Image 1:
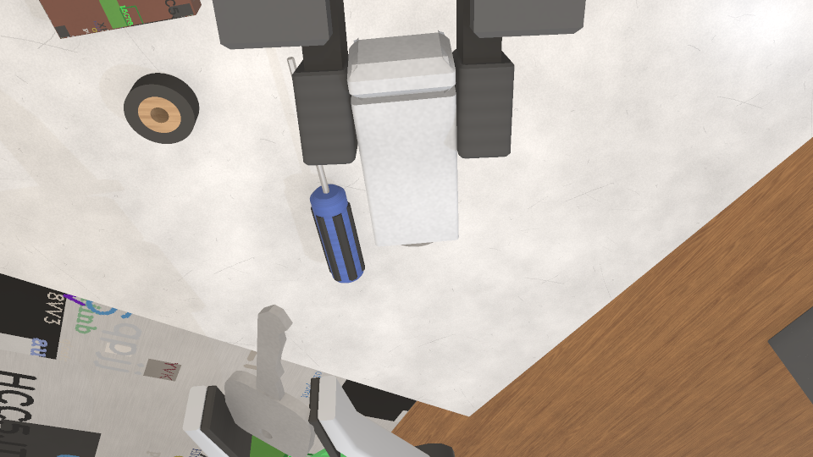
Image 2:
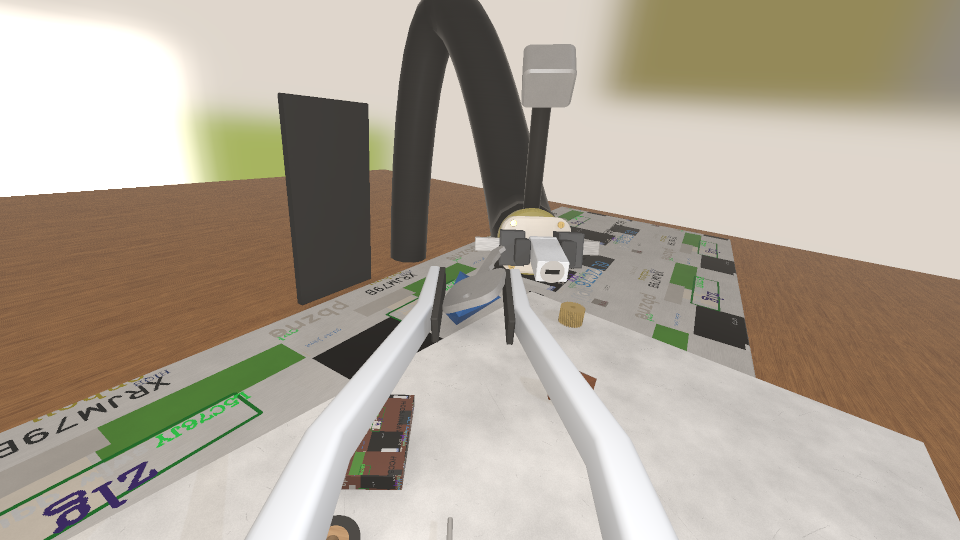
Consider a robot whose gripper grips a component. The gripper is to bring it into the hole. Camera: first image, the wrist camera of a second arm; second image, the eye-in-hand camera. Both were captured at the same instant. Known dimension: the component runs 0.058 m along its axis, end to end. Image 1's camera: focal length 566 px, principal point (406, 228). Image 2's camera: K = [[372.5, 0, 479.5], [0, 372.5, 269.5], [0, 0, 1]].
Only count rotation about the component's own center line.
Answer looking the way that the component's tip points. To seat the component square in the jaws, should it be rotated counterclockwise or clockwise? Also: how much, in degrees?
Clockwise, 27 deg

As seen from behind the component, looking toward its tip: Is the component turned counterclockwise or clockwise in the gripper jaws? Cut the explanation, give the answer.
Counterclockwise

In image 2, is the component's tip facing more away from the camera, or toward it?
Away

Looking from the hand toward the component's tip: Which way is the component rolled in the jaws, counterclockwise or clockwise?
Counterclockwise

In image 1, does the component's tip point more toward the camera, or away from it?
Toward
